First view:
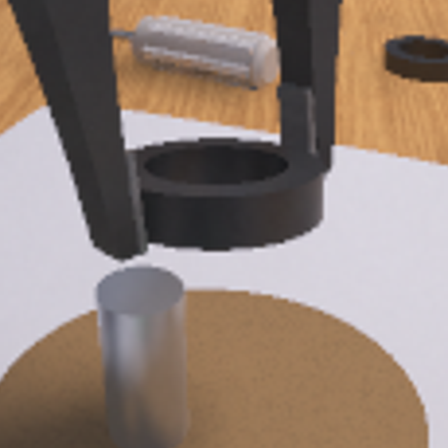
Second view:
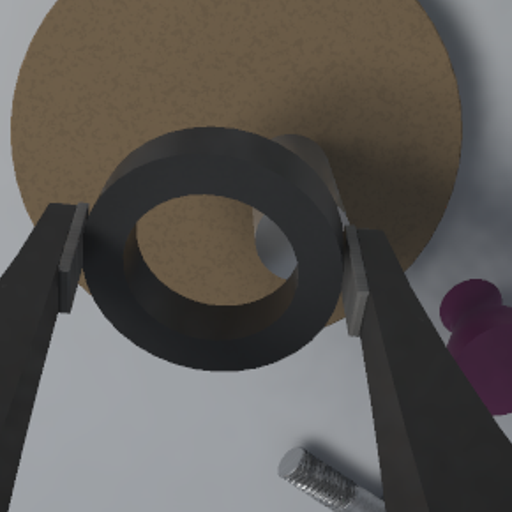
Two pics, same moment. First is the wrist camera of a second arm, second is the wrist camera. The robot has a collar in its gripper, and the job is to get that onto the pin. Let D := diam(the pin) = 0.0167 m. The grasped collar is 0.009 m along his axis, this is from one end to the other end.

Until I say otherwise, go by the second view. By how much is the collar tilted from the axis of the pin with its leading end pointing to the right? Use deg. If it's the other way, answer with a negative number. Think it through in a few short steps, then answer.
Leading end at x=218, y=238
10 mm back along its center line: x=208, y=273
If it were straight, that would be at x=217, y=266
The difference has a component of 9.7 px to the left
At about 6.82 px/mm, that's 9.7 / 6.82 = 1.4 mm
Its tail end leans asin(1.4 / 10) = 8° that way, so its leading end points to the right
Answer: +8
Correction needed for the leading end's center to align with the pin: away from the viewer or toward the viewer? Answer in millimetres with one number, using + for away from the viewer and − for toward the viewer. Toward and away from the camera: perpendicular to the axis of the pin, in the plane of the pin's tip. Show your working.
The second view: leading end at x=218, y=238, pin at x=303, y=239
The first view: leading end at x=216, y=213, pin at x=139, y=289
Let g be the gap along the axis, d the offset away from the second view's camera, and s the offset to the right in the second view
s ≈ -13.9 mm
In the second view it looks -2.7 mm out along the axis: 0.42 g + 0.9 d + 0.1 s = -2.7
In the first view it looks 13.1 mm out along the axis: 0.83 g + 0.38 d - 0.4 s = 13.1
Solving: g = 12.4 mm, d = -7.2 mm
Answer: +7.2
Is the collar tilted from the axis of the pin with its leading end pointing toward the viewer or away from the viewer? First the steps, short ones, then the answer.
Leading end at x=218, y=238
10 mm back along its center line: x=208, y=273
If it were straight, that would be at x=217, y=266
The difference has a component of 7.0 px away from the viewer
At about 6.04 px/mm, that's 7.0 / 6.04 = 1.2 mm
Its tail end leans asin(1.2 / 10) = 7° that way, so its leading end points toward the viewer
Answer: Toward
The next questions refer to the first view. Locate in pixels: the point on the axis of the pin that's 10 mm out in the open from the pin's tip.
x=137, y=243
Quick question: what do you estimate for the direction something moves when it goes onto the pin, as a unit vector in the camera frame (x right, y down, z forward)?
[0.03, 0.82, 0.58]
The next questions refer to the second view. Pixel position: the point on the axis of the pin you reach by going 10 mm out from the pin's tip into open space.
x=308, y=264
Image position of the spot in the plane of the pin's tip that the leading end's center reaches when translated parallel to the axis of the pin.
x=218, y=208
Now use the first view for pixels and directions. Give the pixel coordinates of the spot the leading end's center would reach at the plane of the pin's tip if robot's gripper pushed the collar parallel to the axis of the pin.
x=217, y=270
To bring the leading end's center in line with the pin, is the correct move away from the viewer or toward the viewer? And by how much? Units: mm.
Toward, 5.7 mm
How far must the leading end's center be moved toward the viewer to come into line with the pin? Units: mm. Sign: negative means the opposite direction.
+5.7
